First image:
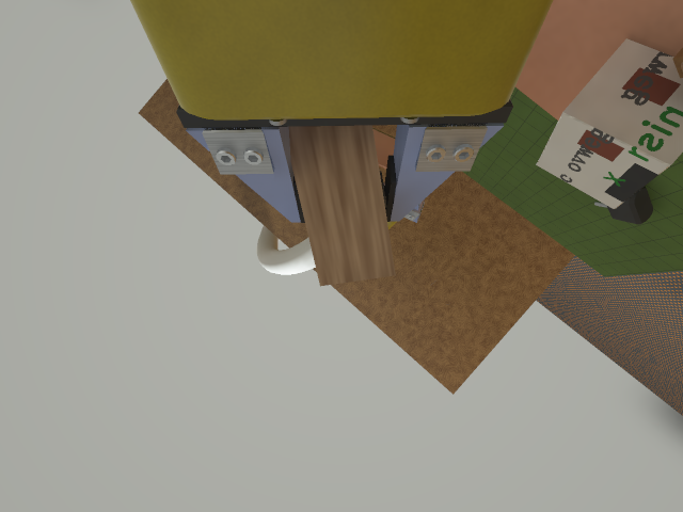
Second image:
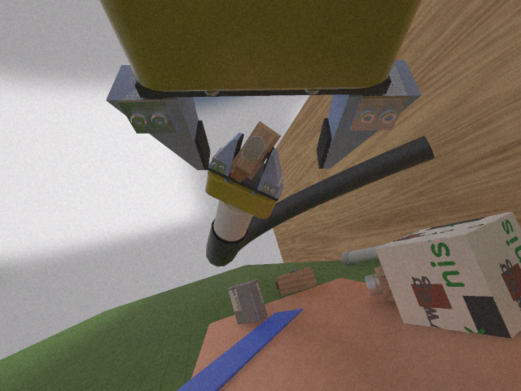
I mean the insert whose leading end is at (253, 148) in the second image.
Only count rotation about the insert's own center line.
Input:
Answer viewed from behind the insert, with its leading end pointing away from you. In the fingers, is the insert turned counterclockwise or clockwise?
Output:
Counterclockwise

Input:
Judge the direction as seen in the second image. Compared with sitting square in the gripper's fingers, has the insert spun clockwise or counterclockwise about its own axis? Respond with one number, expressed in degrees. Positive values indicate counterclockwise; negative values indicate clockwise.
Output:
-10.3

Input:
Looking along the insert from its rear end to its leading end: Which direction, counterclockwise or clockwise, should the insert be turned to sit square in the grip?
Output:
Clockwise

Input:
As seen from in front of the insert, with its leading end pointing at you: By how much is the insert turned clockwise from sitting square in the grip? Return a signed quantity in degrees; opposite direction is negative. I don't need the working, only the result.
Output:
+10.3
